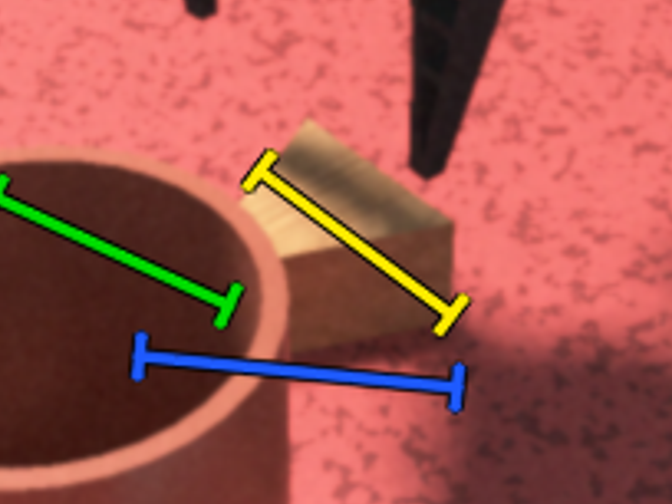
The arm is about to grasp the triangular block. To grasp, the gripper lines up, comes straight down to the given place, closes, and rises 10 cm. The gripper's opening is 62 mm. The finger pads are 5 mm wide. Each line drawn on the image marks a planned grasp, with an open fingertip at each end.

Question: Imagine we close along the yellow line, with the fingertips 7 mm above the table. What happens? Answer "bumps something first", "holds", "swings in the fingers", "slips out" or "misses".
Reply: holds
